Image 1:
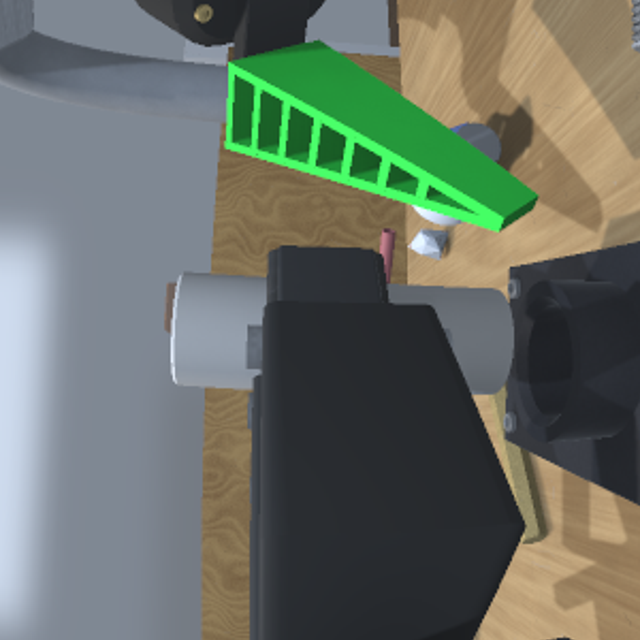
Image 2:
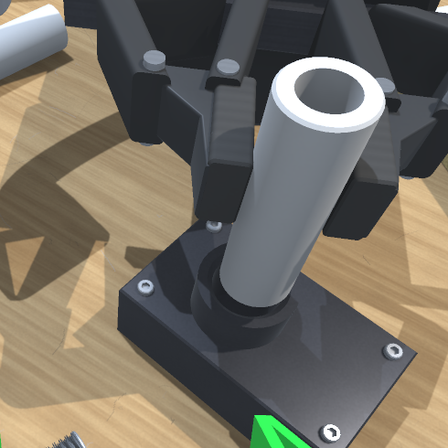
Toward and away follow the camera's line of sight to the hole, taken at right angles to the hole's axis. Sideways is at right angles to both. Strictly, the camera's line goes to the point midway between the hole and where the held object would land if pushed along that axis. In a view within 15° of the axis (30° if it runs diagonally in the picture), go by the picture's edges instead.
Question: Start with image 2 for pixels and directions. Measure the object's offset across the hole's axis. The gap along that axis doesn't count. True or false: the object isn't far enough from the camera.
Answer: True

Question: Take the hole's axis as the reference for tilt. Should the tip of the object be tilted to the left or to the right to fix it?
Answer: The tip should be tilted to the left.

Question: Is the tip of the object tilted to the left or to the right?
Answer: The tip is tilted to the right.

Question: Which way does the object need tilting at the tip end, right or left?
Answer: Left
